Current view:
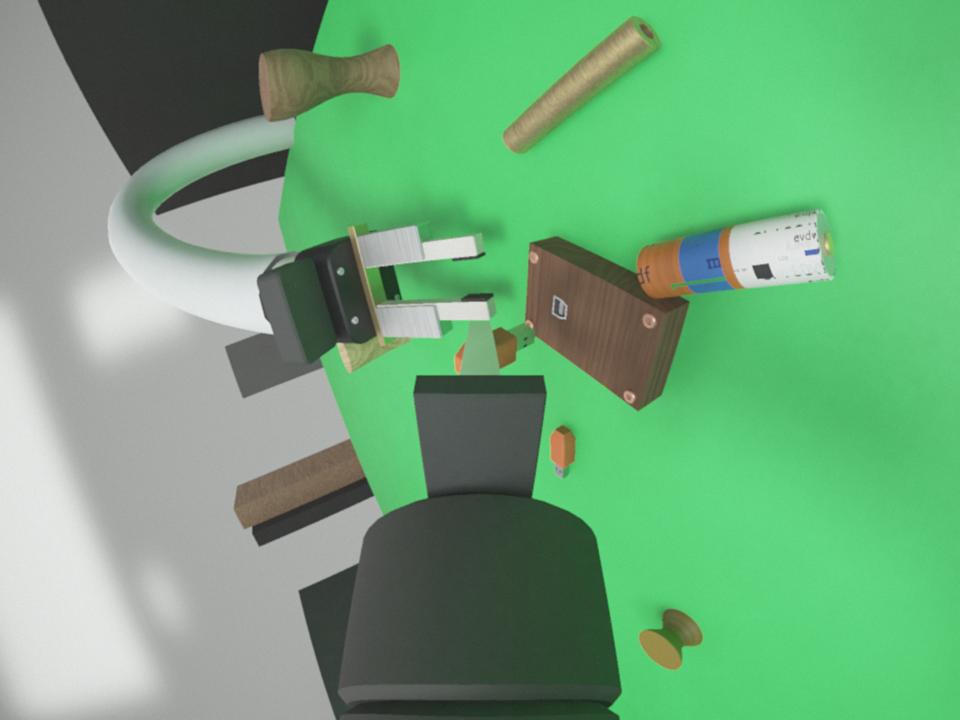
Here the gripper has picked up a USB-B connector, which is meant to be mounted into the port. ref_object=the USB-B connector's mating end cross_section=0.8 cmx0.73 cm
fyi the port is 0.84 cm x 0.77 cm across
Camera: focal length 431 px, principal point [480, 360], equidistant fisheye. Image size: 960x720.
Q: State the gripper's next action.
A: Swing the USB-B connector's tail end 2.9 deg up in the image and 2.9 deg away from the camera, pivoting on its leading end. Move the USB-B connector 6 mm up in the image and 4 mm away from the camera. Then guide it straight in.

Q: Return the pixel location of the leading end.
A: [529, 333]

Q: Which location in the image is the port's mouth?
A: [559, 308]

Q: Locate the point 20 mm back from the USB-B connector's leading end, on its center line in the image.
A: [493, 350]

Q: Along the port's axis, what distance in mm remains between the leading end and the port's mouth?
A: 24 mm

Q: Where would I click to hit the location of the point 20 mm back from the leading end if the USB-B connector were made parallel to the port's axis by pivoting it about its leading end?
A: [491, 349]

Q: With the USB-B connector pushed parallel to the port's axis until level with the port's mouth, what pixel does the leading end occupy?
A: [568, 317]
